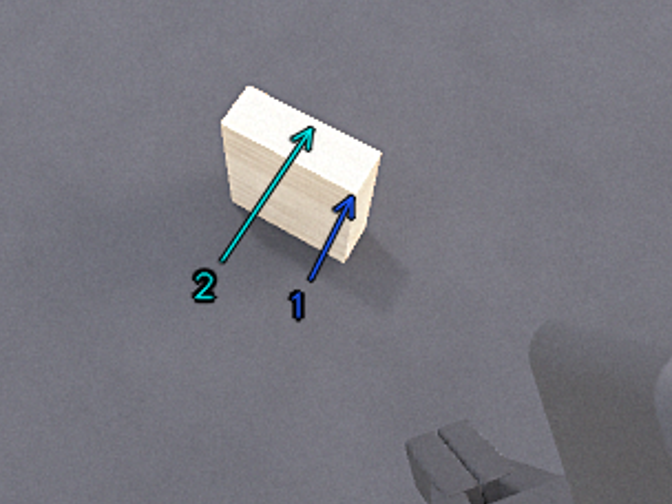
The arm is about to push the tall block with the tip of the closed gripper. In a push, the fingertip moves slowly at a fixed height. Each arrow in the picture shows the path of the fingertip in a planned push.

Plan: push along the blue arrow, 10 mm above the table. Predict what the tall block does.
It slides, and turns counterclockwise by about 50° (seen from above).
